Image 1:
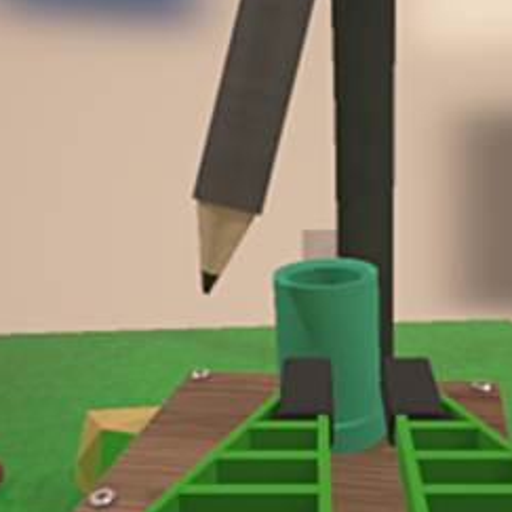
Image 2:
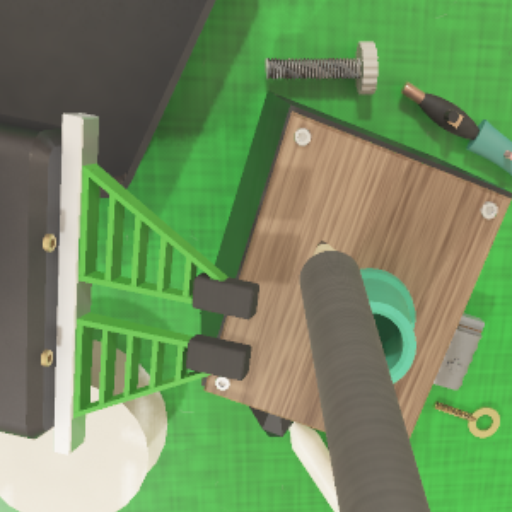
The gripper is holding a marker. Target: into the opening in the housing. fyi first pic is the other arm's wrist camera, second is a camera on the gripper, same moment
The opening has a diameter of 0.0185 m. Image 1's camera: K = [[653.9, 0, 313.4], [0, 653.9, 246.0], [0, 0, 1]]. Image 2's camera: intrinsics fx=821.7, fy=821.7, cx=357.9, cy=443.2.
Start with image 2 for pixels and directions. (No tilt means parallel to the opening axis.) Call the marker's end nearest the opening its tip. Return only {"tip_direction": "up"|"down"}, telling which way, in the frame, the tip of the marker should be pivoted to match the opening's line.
{"tip_direction": "down"}
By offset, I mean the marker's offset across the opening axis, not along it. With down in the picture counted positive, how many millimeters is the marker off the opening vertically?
-28.9 mm
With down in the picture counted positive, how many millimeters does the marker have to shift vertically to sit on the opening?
28.9 mm
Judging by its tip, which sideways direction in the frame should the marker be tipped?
Right
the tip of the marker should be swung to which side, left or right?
right
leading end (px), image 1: (205, 293)
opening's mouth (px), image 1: (324, 272)
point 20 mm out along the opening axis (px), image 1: (321, 191)
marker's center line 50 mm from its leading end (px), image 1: (261, 67)
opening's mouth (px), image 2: (370, 346)
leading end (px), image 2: (322, 243)
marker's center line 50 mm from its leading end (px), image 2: (345, 346)
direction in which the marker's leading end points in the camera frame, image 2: [-0.14, -0.64, 0.75]
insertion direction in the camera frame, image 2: [0.00, -0.38, 0.93]
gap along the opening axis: 1.6 mm
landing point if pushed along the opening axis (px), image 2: (322, 242)
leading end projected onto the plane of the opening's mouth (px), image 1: (206, 300)
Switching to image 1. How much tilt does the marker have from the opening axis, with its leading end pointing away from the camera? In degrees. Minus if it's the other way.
-10
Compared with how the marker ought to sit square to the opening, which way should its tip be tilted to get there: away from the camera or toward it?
Away from the camera
